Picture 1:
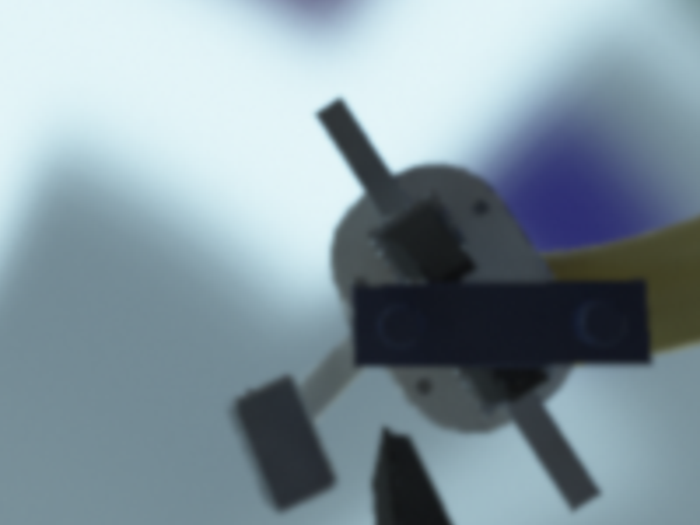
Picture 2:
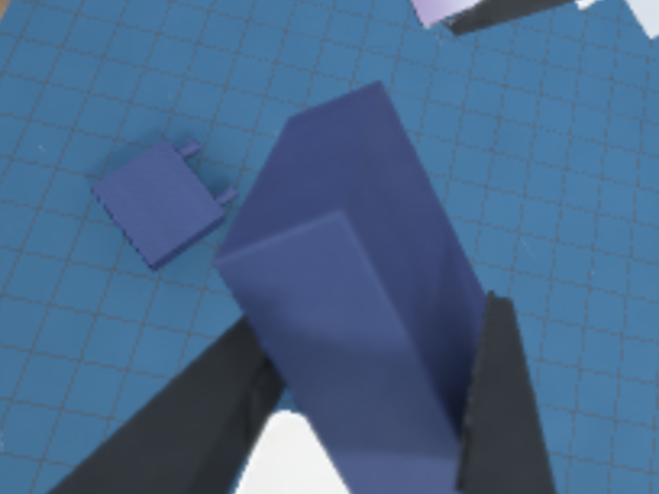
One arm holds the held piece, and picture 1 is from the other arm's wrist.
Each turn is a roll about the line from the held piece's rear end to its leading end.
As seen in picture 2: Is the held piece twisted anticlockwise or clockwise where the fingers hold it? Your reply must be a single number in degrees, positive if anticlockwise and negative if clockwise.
31
